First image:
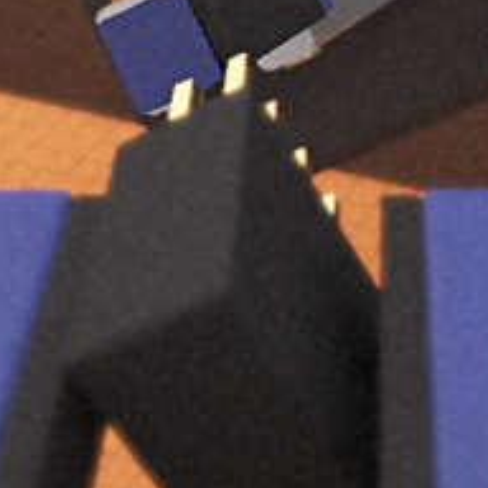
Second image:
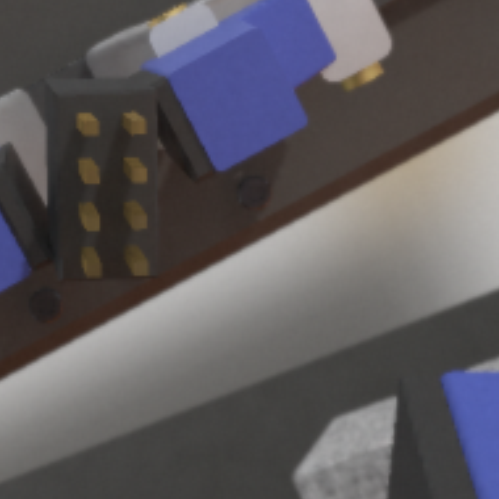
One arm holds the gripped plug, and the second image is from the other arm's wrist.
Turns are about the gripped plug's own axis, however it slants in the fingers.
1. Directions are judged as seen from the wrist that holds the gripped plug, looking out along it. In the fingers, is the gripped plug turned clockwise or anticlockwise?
anticlockwise
